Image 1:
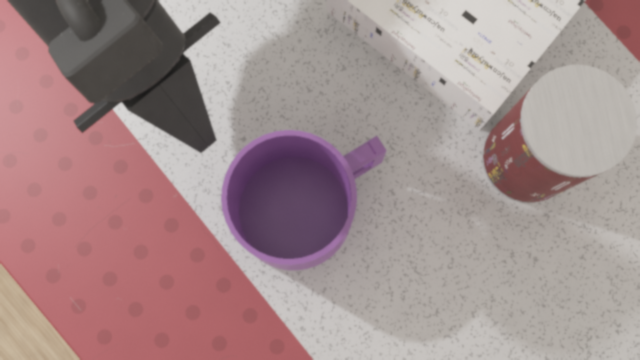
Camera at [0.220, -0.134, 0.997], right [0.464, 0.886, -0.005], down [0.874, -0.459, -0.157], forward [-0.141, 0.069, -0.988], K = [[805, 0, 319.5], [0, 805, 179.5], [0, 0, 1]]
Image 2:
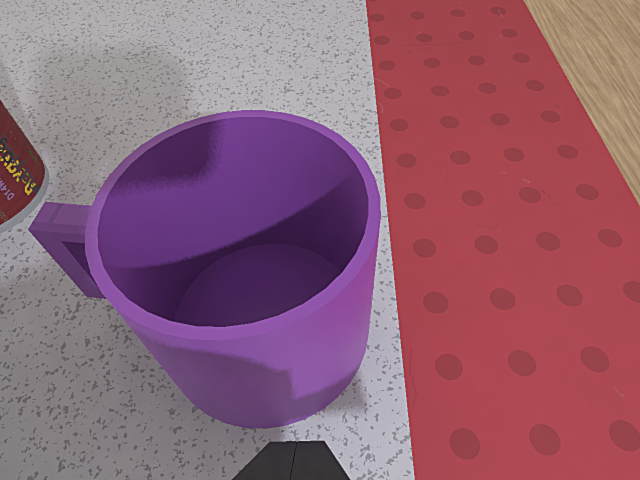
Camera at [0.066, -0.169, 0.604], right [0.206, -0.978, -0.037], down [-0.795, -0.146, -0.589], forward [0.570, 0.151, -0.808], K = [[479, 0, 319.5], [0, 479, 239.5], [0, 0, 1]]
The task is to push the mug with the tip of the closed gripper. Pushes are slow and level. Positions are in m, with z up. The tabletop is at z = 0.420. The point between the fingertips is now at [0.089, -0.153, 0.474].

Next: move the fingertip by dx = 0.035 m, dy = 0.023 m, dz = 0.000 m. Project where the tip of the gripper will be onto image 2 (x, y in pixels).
[252, 324]

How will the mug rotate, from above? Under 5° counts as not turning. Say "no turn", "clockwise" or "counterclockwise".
no turn
